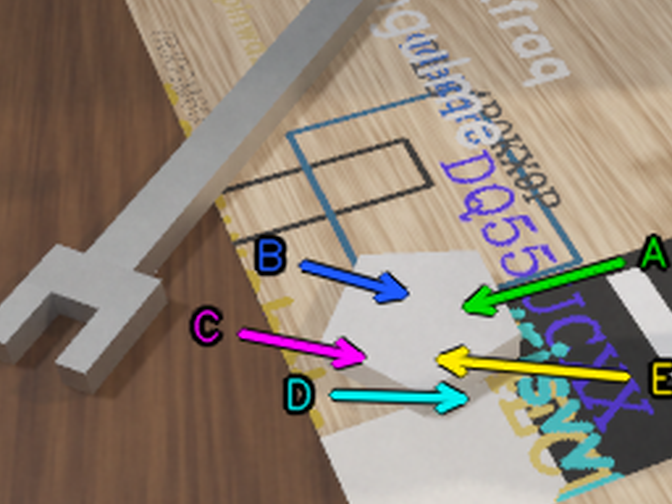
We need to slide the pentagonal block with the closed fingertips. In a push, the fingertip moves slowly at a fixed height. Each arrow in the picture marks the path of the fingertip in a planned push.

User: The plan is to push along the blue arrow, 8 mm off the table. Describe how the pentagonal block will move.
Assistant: It slides, and turns clockwise by about 20° (seen from above).
